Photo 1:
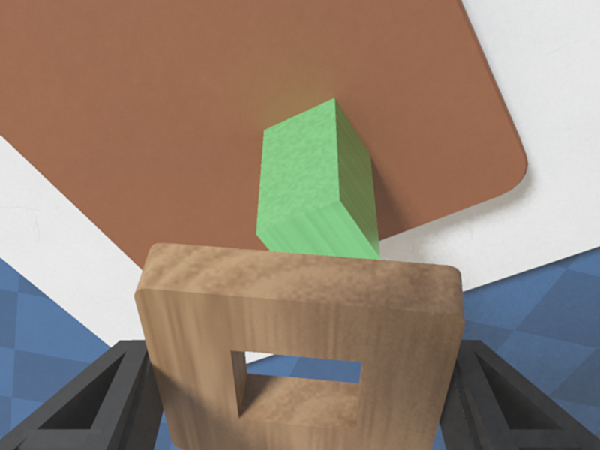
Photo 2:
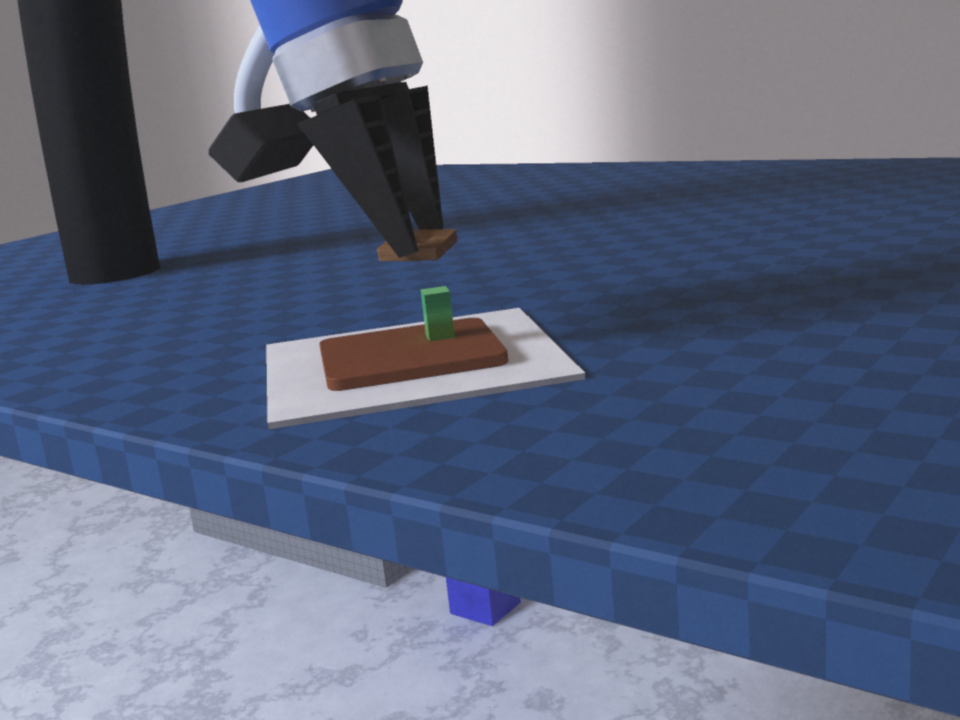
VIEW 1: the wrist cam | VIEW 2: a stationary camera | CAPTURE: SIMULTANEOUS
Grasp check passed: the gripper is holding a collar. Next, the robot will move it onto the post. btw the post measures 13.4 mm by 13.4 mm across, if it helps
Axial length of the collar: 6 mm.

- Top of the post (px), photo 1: (319, 246)
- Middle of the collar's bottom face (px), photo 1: (303, 345)
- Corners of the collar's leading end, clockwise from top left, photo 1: (148, 239), (463, 264), (424, 427), (184, 404)
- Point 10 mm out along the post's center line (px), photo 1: (320, 299)
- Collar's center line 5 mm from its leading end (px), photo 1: (298, 381)
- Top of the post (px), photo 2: (435, 290)
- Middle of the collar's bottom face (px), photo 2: (418, 250)
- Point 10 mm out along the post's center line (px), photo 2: (432, 271)
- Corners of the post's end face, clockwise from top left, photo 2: (420, 289), (445, 286), (449, 291), (424, 295)
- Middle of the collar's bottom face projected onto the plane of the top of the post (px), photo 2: (423, 291)
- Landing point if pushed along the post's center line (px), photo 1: (304, 219)

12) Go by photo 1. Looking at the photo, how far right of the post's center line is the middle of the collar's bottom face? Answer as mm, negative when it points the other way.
-2

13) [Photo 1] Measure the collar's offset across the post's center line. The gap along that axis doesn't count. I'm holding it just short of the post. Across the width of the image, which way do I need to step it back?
To the right.

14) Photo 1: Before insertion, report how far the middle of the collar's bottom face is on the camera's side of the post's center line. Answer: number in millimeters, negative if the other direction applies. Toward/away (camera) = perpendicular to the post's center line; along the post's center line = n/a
5

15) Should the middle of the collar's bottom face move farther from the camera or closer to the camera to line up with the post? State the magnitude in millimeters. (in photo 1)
5 mm farther

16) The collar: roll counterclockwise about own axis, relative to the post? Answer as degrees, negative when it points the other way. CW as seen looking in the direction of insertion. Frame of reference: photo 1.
-29

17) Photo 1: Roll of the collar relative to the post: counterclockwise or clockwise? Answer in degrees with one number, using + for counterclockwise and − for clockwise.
-29

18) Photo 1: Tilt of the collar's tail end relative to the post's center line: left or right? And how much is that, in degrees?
6° left

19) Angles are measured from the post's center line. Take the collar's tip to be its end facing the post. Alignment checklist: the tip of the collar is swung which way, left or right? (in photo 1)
right

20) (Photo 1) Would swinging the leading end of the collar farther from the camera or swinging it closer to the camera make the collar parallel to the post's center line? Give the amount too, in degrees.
1° farther

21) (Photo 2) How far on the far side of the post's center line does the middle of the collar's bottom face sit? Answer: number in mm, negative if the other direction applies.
0
